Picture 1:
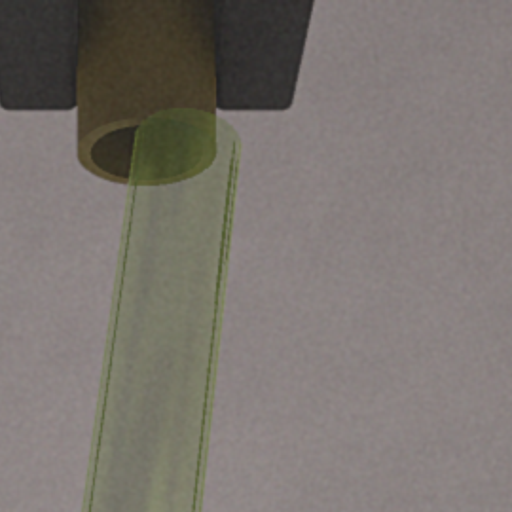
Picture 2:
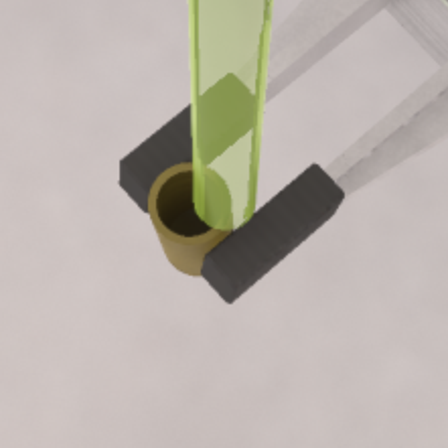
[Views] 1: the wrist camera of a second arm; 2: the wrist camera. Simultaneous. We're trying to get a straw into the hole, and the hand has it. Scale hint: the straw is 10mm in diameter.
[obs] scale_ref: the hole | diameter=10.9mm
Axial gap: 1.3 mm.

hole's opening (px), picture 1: (146, 153)
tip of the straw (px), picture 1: (188, 144)
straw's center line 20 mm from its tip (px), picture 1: (164, 334)
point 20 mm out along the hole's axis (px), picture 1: (147, 351)
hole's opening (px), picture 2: (189, 203)
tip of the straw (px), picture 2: (225, 201)
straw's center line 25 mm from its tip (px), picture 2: (227, 130)
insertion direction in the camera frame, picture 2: [0.01, 0.12, 0.99]
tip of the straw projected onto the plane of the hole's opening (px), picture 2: (225, 202)
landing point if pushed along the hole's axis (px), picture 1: (187, 131)
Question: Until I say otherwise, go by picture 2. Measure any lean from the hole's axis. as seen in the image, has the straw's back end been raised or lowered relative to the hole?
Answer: it's been raised.
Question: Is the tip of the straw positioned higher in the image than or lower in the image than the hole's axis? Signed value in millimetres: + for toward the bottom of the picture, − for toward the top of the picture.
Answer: -0.1
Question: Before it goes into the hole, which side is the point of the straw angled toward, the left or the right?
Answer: It's angled toward the left.
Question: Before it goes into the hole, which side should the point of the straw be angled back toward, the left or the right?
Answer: It should be angled back toward the right.
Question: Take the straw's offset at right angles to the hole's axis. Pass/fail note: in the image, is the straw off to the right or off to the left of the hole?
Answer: Off to the right
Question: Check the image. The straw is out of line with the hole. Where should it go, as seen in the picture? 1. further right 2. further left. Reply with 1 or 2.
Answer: 2
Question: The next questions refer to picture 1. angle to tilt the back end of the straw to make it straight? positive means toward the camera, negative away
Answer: -9°
